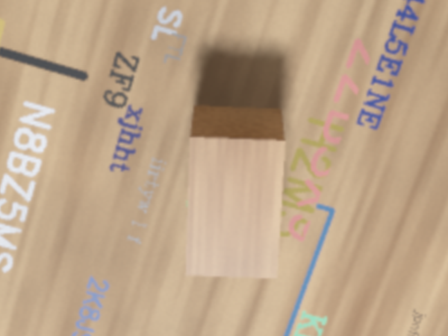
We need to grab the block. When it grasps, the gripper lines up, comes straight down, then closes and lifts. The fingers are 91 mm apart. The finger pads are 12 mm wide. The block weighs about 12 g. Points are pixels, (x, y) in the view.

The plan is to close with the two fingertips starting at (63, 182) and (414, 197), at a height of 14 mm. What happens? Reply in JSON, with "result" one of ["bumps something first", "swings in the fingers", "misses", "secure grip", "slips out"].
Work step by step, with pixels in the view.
Way in: clear.
The fingers overlap it by 9 mm from their tips.
Width at the pads: 23 mm
Once gripped, the pads press on it head-on.
Weight: about 12 g
Center of mass: (234, 190), 1 mm horizontally from the middle of where it's gripped
The pads can hold that.
Answer: {"result": "secure grip"}
